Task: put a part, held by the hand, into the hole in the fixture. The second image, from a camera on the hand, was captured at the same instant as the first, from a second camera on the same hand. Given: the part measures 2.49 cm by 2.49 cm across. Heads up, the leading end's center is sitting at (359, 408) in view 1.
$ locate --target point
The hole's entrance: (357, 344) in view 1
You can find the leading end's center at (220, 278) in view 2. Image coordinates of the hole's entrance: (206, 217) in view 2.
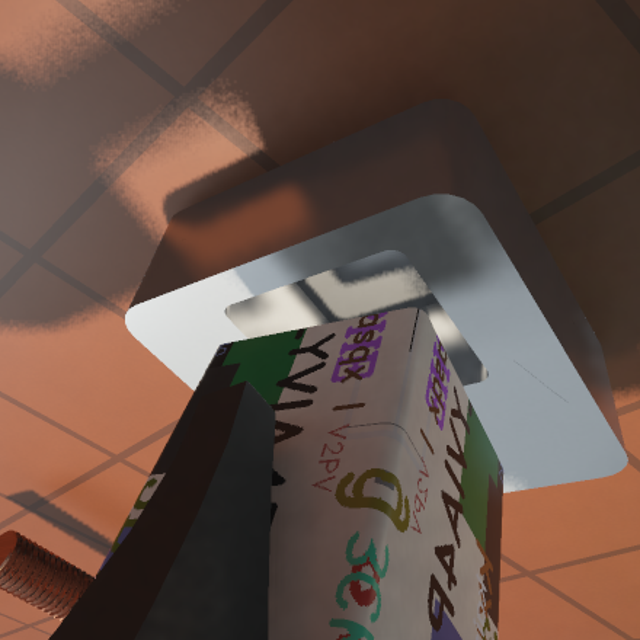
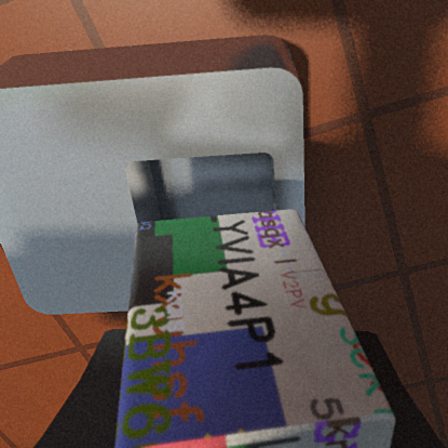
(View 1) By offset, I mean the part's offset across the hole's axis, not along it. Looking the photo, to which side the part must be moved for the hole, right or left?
Left
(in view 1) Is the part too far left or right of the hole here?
right
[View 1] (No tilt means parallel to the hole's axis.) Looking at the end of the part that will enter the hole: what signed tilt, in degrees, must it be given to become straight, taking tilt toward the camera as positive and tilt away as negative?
6.0°
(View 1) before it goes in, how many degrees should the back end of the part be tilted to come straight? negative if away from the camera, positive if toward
-6.0°
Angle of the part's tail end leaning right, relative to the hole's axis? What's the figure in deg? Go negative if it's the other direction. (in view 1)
-7.1
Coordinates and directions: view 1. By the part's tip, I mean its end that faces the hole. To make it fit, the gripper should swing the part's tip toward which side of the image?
Left
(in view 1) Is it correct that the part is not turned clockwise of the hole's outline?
No
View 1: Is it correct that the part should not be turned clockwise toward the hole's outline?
Yes
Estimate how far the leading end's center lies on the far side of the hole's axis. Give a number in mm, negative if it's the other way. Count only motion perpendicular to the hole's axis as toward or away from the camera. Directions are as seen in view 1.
-4
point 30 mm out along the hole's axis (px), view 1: (327, 598)
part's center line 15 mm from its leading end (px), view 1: (326, 535)
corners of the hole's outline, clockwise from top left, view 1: (219, 308), (398, 245), (493, 379), (325, 418)
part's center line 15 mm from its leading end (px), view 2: (233, 356)
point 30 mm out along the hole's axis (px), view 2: (190, 367)
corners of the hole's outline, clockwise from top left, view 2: (123, 161), (273, 151), (279, 266), (149, 273)
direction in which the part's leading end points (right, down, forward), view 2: [-0.13, -0.41, 0.90]
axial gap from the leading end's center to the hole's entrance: 12 mm
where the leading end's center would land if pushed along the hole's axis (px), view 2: (223, 230)
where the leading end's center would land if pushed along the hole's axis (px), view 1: (368, 324)
